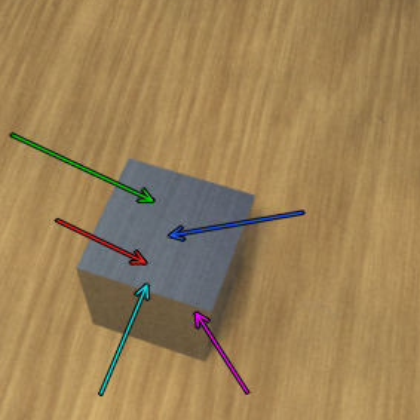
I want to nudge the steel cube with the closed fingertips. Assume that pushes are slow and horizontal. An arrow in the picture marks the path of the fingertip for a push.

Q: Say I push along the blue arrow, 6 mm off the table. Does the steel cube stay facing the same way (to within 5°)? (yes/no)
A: no
